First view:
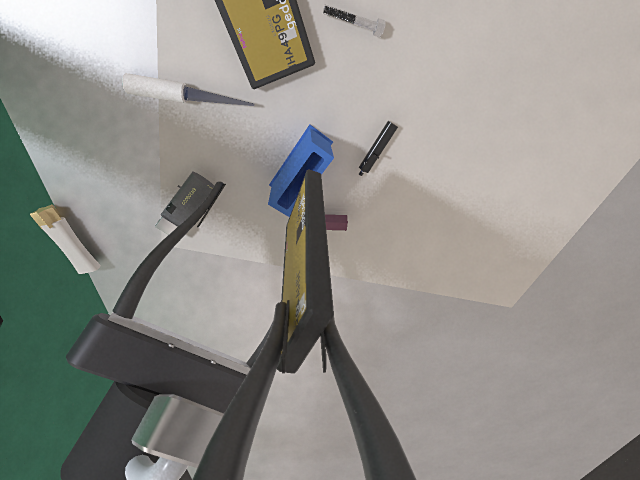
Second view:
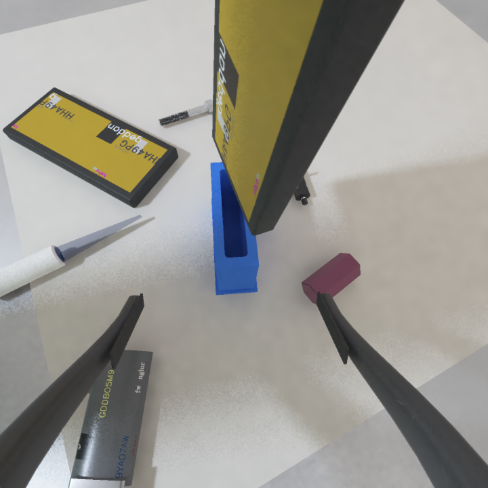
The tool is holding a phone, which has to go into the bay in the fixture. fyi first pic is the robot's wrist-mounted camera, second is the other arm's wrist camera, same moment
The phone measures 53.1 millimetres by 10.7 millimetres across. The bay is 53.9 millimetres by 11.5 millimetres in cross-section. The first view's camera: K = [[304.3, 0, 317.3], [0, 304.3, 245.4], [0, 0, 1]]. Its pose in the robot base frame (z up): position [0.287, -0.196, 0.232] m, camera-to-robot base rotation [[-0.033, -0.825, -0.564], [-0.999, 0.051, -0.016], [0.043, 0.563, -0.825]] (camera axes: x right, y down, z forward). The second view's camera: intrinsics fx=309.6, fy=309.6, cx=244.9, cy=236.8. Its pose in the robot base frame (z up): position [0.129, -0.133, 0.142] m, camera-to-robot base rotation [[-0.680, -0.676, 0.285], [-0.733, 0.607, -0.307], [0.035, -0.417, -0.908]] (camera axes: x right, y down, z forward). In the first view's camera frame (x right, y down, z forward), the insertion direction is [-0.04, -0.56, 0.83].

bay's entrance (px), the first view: (299, 182)
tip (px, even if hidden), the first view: (302, 201)
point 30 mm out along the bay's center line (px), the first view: (299, 198)
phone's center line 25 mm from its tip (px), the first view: (302, 221)
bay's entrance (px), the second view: (232, 210)
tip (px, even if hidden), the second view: (241, 181)
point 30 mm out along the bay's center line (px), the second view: (232, 176)
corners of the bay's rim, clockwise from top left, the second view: (219, 169), (239, 168), (248, 256), (224, 257)
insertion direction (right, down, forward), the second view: [-0.03, 0.42, 0.91]
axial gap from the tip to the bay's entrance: 27.9 mm
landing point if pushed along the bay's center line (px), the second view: (240, 211)
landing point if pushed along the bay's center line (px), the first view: (302, 186)
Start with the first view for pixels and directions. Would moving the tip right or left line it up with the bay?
left
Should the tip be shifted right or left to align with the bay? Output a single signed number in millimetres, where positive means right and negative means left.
-2.5
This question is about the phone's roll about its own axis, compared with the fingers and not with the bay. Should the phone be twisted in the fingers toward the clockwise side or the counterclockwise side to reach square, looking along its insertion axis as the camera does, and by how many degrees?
the counterclockwise side, 18 degrees
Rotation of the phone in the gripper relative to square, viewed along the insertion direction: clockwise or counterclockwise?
Clockwise
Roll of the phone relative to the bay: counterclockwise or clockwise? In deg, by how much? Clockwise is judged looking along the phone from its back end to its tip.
16° counterclockwise
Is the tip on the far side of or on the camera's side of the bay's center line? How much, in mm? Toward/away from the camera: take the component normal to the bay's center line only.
3.3 mm to the far side
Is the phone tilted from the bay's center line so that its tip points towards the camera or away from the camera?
towards
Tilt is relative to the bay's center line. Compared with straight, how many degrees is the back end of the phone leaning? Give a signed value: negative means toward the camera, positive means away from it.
+7°
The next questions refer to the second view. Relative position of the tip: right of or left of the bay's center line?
right
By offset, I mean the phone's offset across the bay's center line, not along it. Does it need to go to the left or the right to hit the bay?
left
